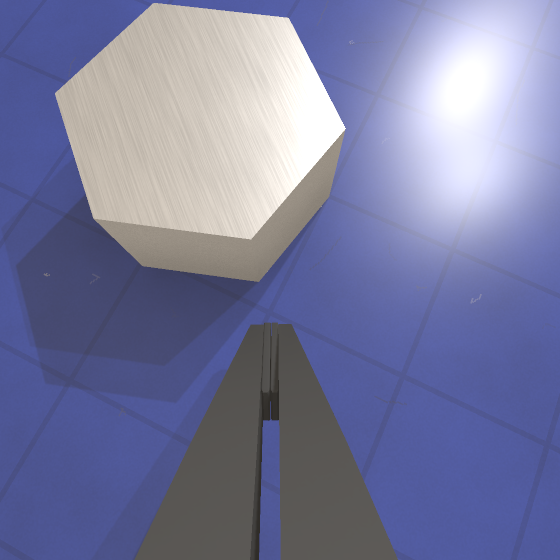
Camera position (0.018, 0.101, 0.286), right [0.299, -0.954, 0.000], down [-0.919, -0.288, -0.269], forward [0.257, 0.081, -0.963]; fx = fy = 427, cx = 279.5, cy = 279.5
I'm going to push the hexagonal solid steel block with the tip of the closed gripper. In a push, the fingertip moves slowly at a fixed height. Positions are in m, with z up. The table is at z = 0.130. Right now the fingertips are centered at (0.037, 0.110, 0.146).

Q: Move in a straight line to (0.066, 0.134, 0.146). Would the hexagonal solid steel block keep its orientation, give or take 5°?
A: Yes

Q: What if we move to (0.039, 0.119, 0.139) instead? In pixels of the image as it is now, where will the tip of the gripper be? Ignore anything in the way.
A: (247, 322)

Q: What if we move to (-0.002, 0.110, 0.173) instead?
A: (220, 470)

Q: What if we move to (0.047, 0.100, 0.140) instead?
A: (306, 317)
